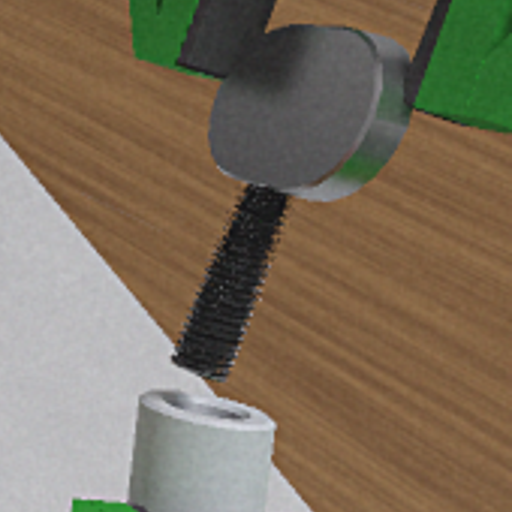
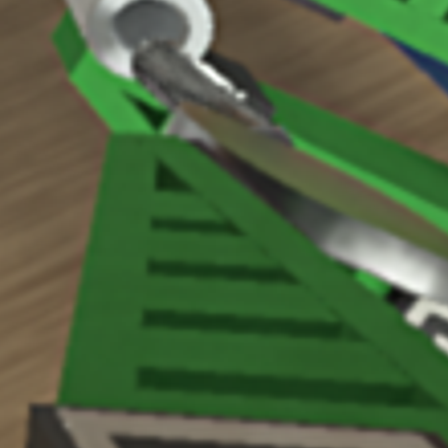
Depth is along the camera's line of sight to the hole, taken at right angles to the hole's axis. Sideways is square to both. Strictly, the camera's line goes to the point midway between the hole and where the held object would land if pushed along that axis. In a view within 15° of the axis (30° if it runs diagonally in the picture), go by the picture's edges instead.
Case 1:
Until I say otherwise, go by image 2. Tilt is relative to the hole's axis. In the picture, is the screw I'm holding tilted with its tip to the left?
Yes
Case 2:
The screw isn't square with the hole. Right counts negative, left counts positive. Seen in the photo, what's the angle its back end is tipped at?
-11.7°
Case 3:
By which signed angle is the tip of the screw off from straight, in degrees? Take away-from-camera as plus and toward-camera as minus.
+3.1°
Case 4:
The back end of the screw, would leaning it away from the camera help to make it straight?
Yes
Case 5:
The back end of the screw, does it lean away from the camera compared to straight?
No
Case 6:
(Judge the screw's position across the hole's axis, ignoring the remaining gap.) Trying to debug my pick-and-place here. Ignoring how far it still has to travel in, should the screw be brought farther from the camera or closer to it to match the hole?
Closer
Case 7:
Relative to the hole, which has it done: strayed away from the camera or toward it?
away
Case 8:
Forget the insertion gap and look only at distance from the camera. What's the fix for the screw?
Move it toward the camera.
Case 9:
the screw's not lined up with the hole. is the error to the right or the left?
to the left
